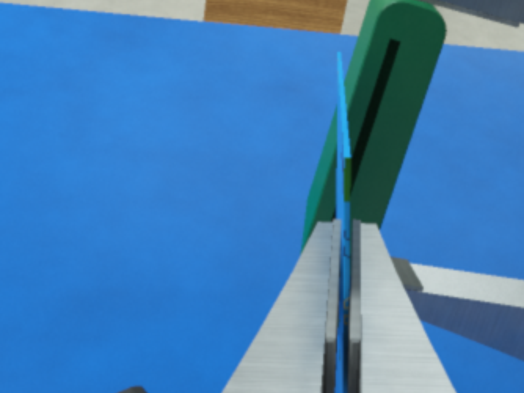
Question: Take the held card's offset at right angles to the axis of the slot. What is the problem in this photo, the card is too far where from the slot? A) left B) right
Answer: A
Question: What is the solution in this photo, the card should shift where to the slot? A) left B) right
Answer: B
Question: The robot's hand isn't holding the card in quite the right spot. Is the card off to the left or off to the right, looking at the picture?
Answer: It's off to the left.
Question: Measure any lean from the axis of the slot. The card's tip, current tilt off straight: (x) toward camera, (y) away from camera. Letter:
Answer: y
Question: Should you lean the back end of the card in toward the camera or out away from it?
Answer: away
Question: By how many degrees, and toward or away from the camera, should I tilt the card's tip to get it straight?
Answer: 2 degrees, toward the camera.
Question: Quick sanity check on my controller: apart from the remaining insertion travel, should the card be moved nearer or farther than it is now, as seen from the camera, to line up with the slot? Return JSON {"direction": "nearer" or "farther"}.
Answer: {"direction": "nearer"}
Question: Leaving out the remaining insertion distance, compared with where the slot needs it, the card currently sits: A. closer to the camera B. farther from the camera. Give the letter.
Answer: B
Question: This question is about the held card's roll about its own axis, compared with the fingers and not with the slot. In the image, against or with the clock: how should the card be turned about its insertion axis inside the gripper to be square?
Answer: with the clock
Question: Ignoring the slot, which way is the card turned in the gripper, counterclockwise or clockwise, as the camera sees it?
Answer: It's turned counterclockwise in the gripper.
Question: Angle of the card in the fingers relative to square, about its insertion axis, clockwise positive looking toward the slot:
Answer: -2°
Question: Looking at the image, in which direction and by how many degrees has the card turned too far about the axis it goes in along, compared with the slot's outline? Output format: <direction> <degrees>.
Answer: counterclockwise 17
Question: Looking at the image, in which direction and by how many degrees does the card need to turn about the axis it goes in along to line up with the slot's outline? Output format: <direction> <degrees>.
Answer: clockwise 17
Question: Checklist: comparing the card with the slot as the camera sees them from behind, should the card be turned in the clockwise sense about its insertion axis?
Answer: Yes
